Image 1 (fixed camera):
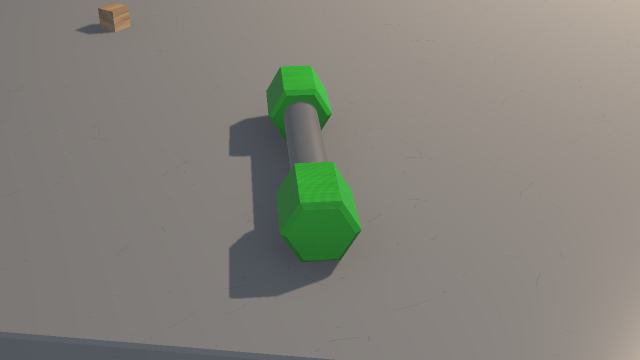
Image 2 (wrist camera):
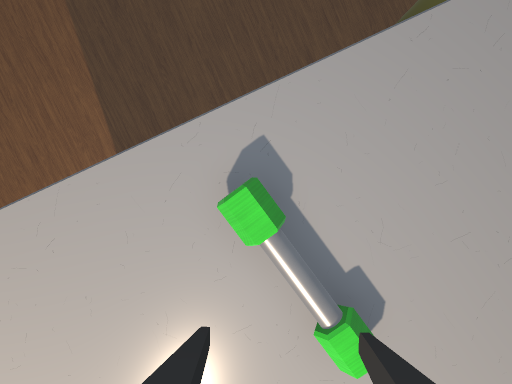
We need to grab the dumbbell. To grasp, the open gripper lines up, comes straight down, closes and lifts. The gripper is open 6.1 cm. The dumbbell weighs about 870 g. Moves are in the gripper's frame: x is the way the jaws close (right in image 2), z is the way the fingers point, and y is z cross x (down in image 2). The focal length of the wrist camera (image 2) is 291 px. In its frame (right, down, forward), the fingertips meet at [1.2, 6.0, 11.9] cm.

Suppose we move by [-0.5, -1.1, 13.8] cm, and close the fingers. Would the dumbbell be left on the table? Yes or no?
Yes
